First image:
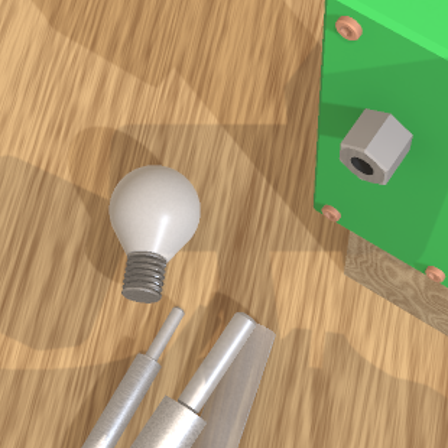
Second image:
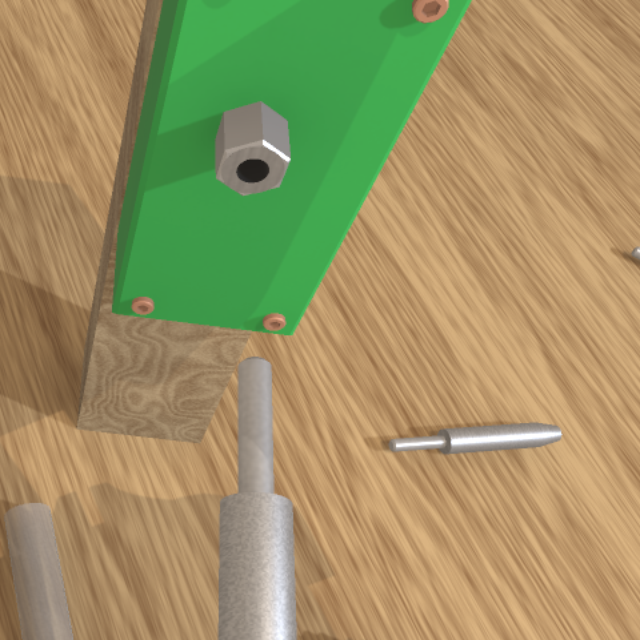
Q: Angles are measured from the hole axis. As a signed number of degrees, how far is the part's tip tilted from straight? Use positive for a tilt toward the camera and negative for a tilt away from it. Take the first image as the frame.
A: +6°
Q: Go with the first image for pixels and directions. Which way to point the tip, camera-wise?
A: Away from the camera.
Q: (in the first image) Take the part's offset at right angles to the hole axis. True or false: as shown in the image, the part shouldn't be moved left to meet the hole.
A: True
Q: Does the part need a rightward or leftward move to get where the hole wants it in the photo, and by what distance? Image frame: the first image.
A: Rightward, 1.2 mm
